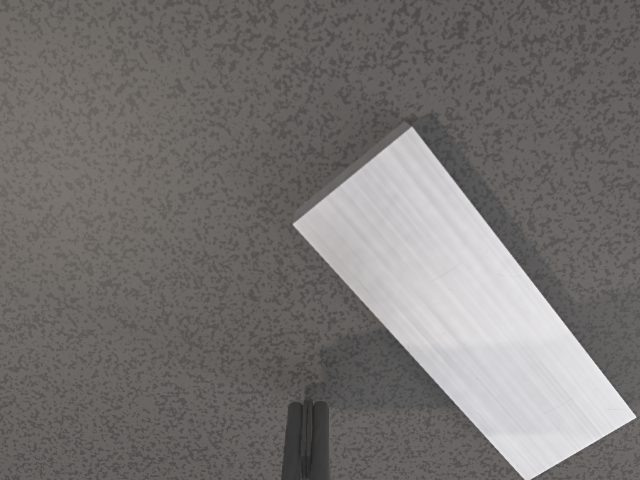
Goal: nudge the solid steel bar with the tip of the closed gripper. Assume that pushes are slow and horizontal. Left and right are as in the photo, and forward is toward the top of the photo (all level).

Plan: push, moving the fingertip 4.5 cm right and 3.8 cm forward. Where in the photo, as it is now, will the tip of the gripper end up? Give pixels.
(453, 309)

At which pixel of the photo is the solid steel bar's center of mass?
(470, 317)

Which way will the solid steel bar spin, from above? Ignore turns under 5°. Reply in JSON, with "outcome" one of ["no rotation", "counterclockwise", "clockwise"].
{"outcome": "clockwise"}

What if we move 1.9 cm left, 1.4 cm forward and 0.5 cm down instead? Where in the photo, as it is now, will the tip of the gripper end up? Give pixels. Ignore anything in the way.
(253, 368)

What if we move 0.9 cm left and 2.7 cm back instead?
(283, 474)

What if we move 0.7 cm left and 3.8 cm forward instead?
(286, 311)

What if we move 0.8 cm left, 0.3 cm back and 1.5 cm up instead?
(282, 449)
